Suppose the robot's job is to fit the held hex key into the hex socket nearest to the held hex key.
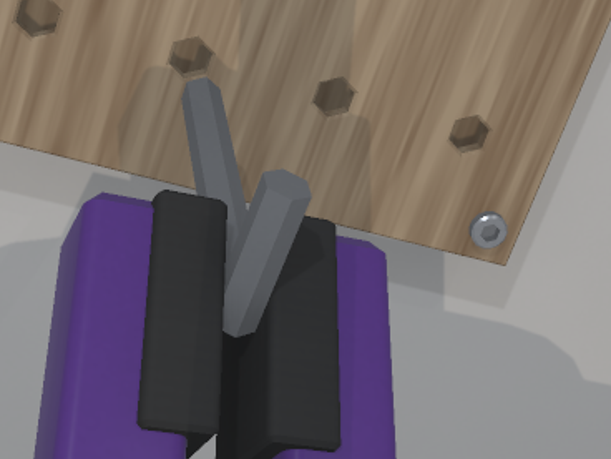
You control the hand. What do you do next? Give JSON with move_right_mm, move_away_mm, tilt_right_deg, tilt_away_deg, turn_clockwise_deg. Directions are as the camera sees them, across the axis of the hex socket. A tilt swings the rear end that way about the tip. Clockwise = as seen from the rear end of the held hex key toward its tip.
{"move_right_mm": -0.5, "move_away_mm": -1.0, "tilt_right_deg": -1, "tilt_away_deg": -10, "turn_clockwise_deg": 1}
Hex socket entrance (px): [190, 59]
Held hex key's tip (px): [200, 92]
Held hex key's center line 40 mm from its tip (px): [240, 299]
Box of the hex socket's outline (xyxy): [170, 40, 211, 79]
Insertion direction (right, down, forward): [-0.14, -0.33, 0.93]
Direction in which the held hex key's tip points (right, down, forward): [-0.17, -0.49, 0.86]
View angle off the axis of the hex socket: 19 degrees
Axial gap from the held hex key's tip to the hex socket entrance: 10.5 mm
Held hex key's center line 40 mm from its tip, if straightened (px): [225, 237]
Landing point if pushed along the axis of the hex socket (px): [195, 65]
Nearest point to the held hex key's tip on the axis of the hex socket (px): [195, 85]
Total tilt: 10 degrees
